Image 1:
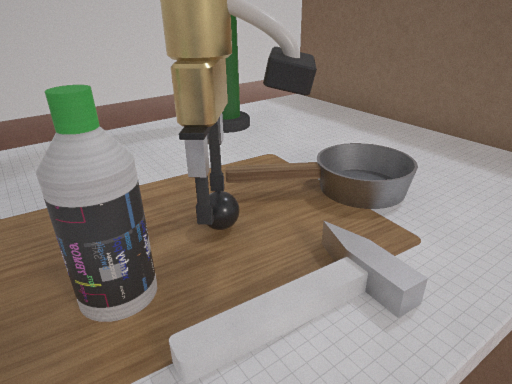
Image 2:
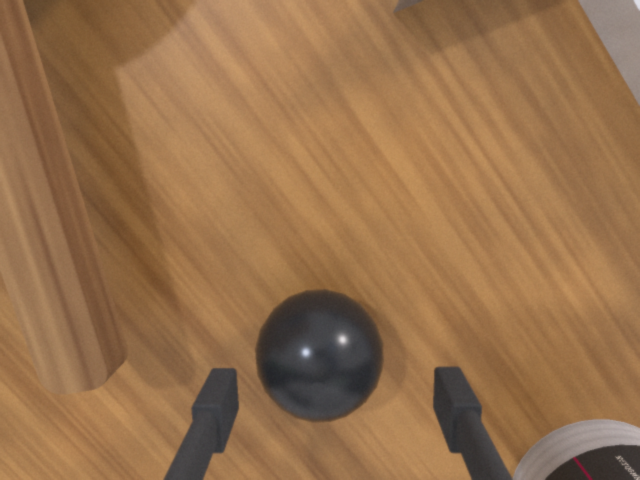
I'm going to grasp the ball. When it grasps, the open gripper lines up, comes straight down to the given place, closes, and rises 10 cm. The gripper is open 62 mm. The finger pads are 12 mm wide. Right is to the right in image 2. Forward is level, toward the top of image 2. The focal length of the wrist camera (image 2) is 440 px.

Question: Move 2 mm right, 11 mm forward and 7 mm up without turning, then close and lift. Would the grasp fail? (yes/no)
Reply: yes

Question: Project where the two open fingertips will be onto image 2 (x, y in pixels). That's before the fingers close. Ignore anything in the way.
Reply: (238, 368) and (447, 367)
